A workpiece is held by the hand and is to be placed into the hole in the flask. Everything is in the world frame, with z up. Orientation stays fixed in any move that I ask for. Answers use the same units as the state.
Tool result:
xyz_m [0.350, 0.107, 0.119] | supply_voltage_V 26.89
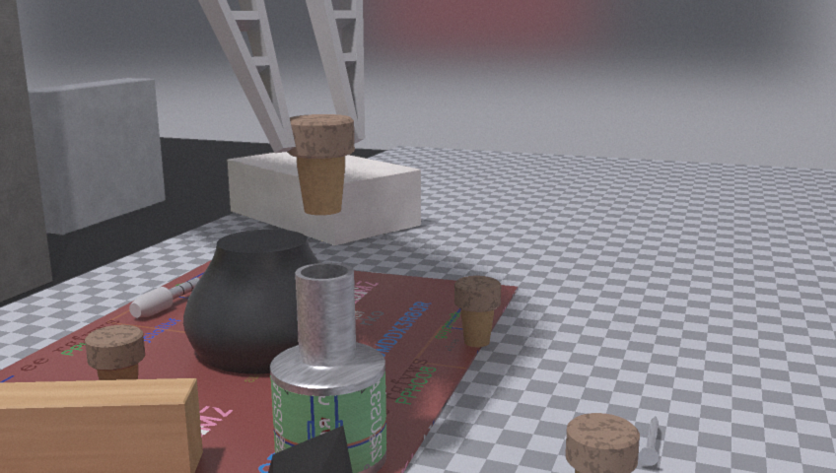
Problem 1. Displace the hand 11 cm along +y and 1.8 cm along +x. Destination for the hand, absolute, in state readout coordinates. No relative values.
[0.368, 0.217, 0.119]
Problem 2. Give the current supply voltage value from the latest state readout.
26.89 V
